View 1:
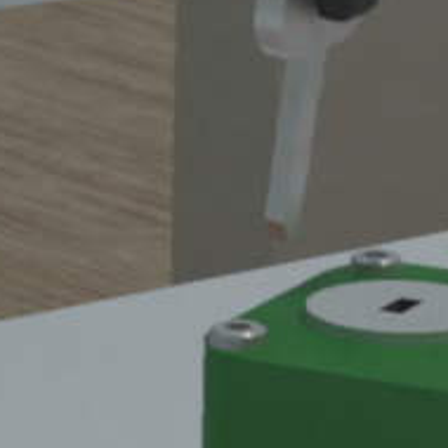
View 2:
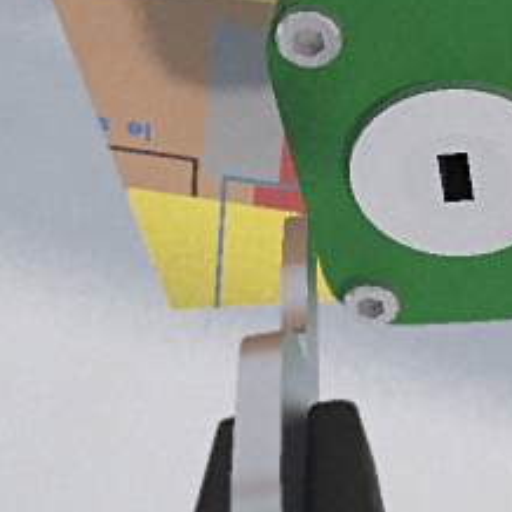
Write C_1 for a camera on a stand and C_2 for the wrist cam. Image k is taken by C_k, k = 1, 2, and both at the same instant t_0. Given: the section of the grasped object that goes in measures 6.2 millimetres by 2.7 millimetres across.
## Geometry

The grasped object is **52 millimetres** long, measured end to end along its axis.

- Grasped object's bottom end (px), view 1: (282, 237)
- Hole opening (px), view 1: (401, 306)
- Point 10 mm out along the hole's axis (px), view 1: (403, 228)
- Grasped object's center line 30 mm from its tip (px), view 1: (314, 9)
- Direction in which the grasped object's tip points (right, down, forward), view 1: [-0.17, 0.94, 0.28]
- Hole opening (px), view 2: (455, 177)
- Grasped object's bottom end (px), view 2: (298, 221)
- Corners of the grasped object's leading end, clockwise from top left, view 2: (284, 217), (308, 213), (312, 225), (288, 230)
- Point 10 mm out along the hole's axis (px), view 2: (453, 238)
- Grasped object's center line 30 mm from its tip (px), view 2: (298, 437)
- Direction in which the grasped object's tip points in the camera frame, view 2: [0.00, -0.66, 0.75]
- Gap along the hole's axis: 6.3 mm
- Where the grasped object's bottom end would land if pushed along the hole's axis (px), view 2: (305, 185)
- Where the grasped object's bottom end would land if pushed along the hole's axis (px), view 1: (281, 285)
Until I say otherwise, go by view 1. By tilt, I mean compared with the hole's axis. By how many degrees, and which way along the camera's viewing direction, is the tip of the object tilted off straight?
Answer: 4° away from the camera
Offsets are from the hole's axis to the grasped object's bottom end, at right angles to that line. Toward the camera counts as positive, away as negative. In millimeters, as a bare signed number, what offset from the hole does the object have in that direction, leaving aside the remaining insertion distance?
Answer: -7.9
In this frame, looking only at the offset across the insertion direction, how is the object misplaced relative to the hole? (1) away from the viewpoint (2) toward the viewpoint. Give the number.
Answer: 1
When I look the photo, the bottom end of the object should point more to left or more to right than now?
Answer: right
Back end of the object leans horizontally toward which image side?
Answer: Right
